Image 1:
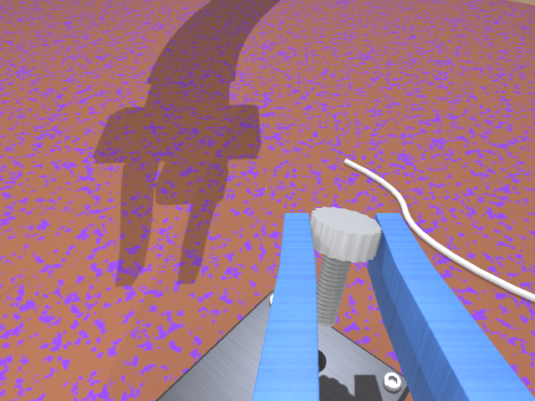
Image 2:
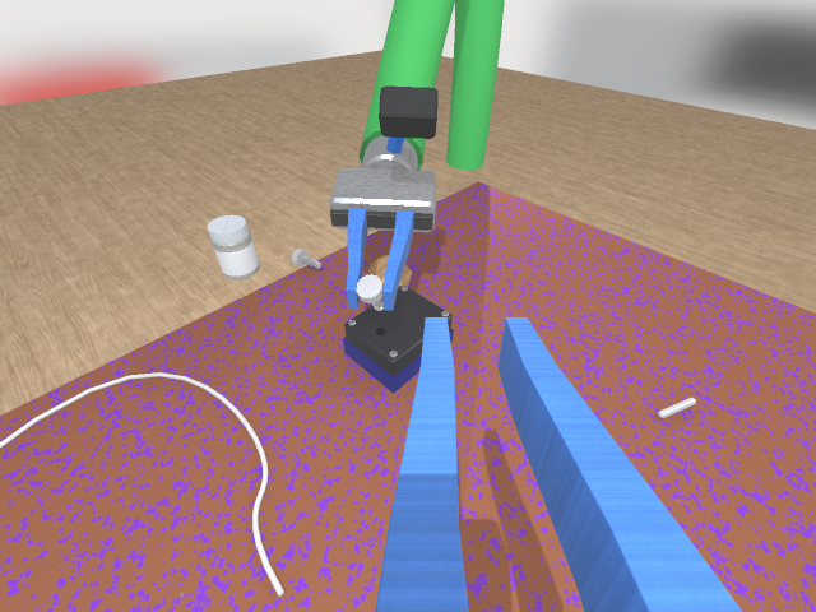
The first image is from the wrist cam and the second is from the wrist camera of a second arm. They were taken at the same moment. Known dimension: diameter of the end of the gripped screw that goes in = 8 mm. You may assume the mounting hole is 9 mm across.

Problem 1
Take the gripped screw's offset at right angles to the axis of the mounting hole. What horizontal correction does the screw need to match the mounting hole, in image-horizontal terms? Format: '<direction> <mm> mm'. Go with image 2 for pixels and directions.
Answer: right 1 mm
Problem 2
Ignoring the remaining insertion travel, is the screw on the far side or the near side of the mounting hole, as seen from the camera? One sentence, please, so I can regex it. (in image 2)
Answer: It is on the far side.
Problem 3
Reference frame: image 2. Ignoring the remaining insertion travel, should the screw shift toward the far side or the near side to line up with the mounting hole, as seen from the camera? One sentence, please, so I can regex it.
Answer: It should shift toward the near side.
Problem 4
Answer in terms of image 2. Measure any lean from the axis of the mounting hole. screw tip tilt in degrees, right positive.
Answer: 12
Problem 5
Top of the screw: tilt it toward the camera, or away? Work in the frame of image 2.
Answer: Away
